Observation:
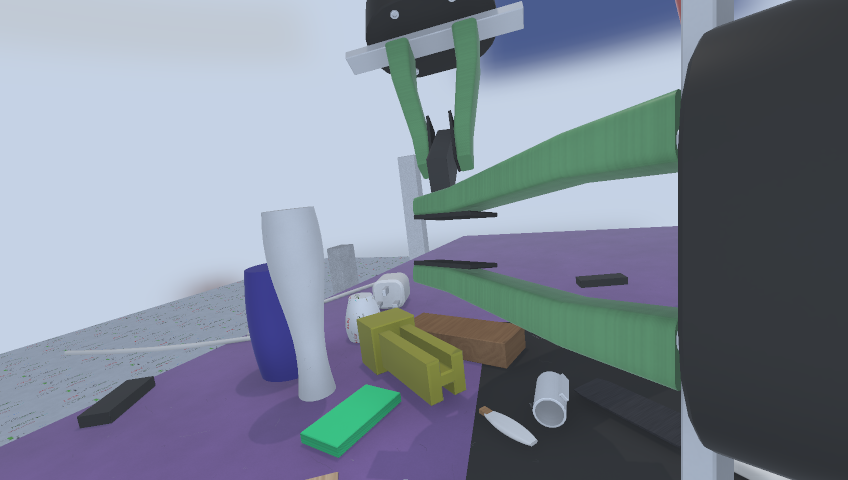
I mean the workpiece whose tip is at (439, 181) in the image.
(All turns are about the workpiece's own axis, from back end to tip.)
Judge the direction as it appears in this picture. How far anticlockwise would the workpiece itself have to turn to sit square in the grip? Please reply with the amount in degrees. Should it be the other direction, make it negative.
5
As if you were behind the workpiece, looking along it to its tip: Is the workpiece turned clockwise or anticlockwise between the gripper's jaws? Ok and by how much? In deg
anticlockwise, 5°
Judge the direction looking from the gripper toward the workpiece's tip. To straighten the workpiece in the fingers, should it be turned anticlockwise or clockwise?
clockwise
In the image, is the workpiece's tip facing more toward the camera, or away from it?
toward
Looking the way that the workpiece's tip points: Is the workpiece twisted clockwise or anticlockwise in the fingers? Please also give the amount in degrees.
anticlockwise, 5°
